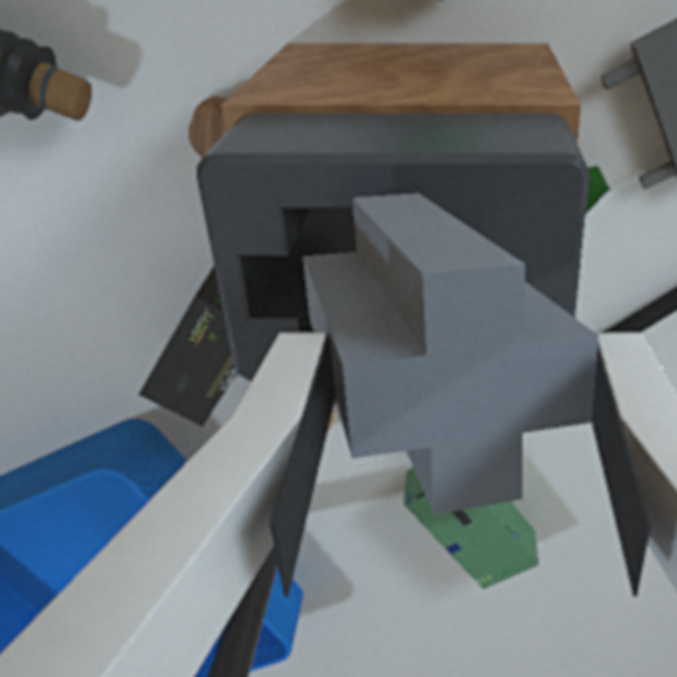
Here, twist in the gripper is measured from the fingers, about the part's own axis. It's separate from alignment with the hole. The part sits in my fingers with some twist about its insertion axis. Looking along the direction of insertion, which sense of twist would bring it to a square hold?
Clockwise

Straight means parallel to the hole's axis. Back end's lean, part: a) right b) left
a

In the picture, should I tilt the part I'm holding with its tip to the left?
No

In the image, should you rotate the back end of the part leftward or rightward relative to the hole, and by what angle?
Leftward, 11°

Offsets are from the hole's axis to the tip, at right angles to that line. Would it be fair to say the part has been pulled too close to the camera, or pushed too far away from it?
pulled

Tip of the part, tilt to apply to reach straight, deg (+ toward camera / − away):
15°

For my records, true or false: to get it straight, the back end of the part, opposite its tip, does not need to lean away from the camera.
False

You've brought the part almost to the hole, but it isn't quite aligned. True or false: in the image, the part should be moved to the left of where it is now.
True
